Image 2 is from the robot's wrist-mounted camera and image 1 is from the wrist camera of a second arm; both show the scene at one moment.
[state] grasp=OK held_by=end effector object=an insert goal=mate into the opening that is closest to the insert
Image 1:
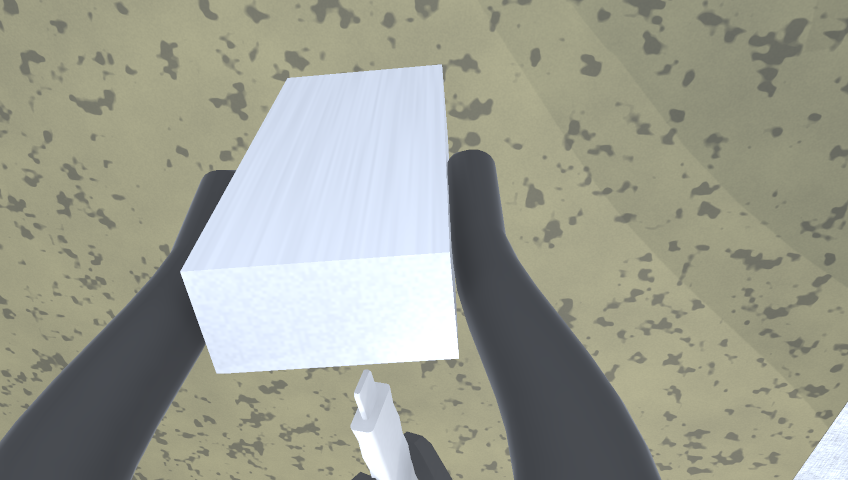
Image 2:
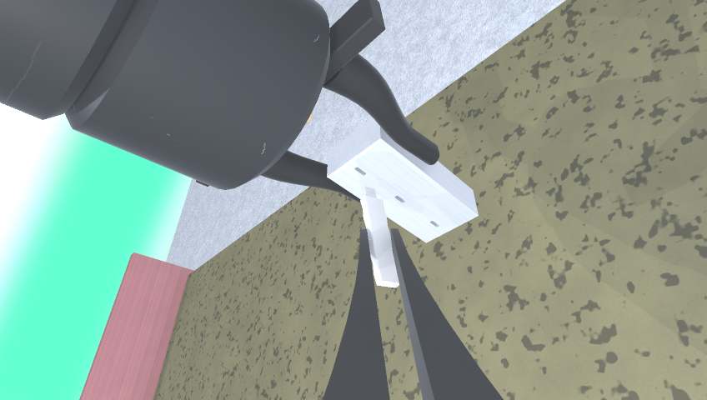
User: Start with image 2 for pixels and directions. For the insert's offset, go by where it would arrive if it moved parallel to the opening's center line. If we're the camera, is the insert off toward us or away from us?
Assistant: toward us

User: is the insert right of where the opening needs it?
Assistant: yes

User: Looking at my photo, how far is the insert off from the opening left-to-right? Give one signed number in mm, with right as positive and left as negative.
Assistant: +3.3 mm

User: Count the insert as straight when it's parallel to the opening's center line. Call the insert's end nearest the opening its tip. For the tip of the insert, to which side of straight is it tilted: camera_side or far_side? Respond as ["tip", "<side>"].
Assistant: ["tip", "camera_side"]

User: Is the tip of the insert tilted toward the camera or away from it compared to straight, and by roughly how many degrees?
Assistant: Toward the camera, 3°

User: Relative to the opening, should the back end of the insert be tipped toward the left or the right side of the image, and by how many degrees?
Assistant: Toward the left side, 8 degrees

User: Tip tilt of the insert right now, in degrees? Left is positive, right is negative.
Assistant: +8°

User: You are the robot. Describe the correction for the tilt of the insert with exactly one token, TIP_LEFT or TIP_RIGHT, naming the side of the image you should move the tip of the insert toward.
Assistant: TIP_RIGHT

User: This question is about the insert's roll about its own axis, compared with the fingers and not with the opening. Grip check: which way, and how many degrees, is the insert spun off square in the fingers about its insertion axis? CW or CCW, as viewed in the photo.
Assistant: CW 28°

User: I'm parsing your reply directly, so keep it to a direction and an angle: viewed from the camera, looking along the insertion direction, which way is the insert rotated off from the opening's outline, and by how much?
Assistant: counterclockwise 17°
